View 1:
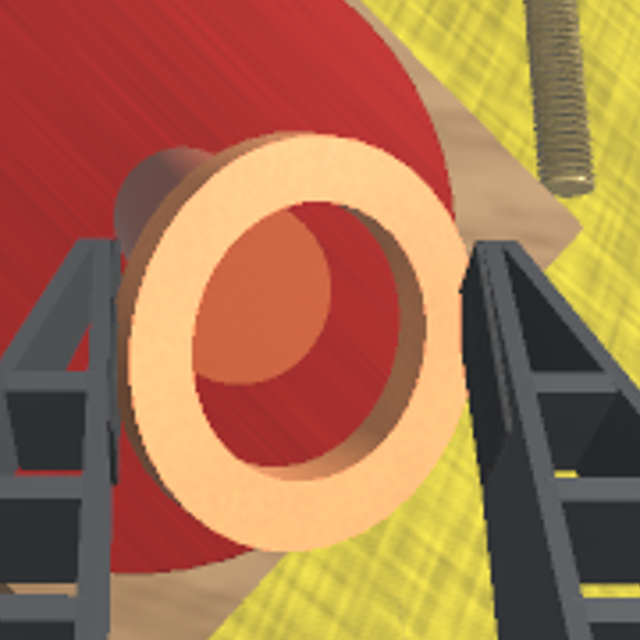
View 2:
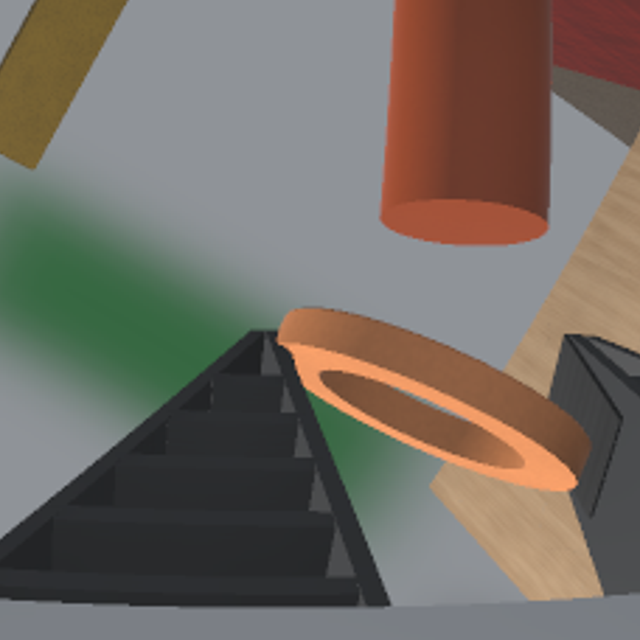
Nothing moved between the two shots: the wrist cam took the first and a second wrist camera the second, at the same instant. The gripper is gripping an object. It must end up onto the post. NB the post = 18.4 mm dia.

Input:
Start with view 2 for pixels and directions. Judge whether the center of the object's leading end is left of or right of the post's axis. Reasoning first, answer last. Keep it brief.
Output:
Leading end at [437, 385], post at [464, 224]
Gap along the axis ≈ 17.4 mm
Pushed straight on, it lands at [450, 222]
Its miss has a component of 13.3 px left
Scale that way ≈ 9.24 px/mm
Offset = 13.3 / 9.24 = 1.4 mm
=> left
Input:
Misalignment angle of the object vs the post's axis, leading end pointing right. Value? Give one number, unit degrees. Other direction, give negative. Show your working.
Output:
Leading end at [437, 385]
10 mm back along its center line: [396, 473]
If it were straight, that would be at [426, 481]
The difference has a component of 30.7 px left
At about 9.72 px/mm, that's 30.7 / 9.72 = 3.2 mm
Its tail end leans asin(3.2 / 10) = 19° that way, so its leading end points right
=> +19
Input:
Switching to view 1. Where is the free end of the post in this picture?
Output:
[241, 290]
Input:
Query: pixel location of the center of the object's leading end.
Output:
[289, 329]
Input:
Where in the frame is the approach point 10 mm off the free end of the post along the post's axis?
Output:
[258, 312]
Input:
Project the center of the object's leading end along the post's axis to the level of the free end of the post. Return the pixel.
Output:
[255, 290]
